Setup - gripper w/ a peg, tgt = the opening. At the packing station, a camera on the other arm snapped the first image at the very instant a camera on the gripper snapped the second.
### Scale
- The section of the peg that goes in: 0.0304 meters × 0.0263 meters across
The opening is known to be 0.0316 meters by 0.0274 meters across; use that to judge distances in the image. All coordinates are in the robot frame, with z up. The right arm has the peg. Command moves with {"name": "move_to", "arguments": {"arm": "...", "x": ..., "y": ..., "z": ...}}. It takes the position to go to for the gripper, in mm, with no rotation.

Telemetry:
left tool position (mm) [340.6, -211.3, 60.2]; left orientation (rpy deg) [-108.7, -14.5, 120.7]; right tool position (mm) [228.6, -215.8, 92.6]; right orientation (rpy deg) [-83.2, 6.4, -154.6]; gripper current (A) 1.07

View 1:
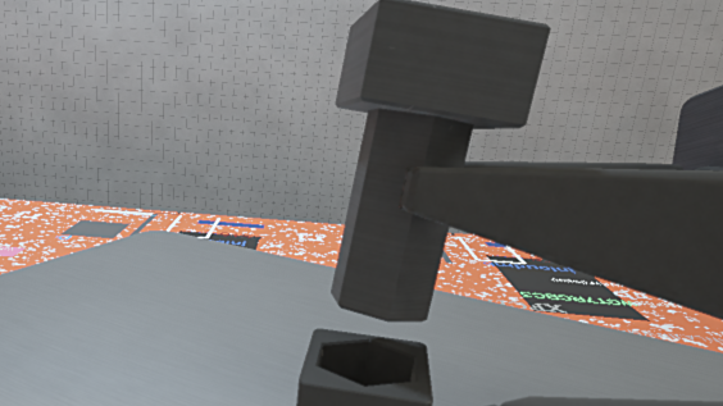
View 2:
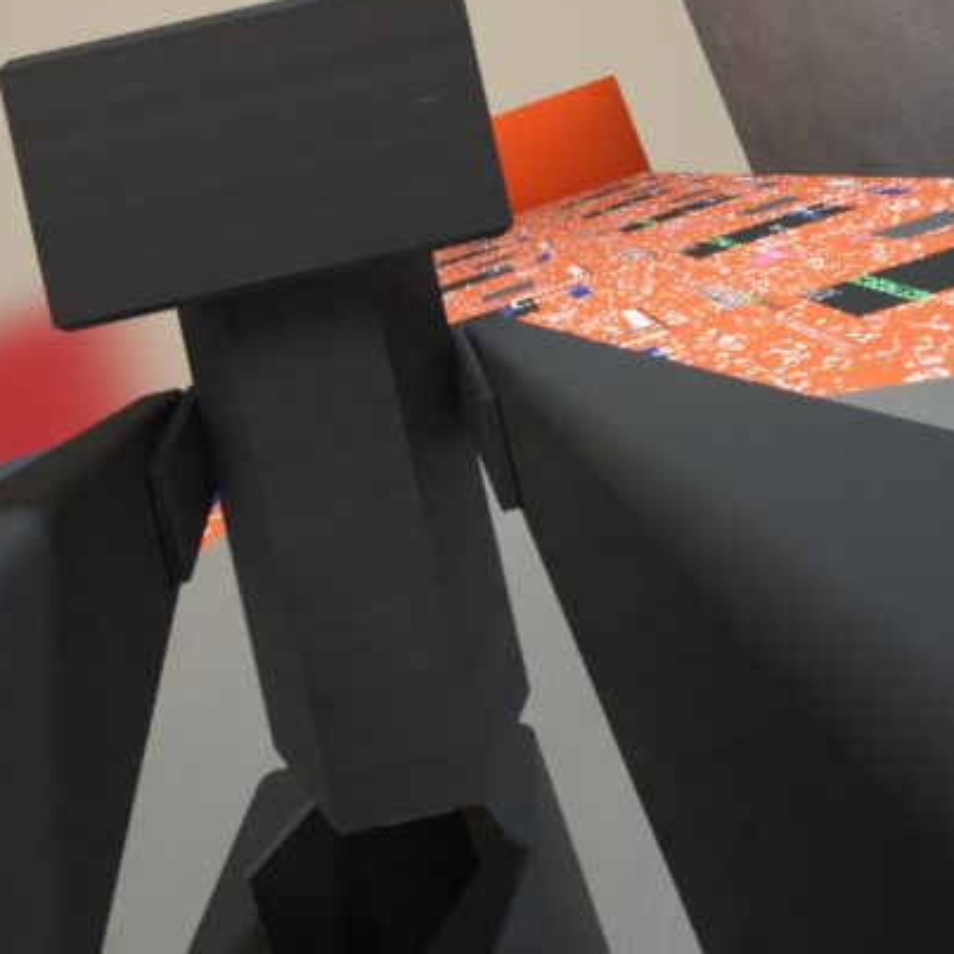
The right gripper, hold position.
{"name": "move_to", "arguments": {"arm": "right", "x": 228.6, "y": -215.8, "z": 92.6}}
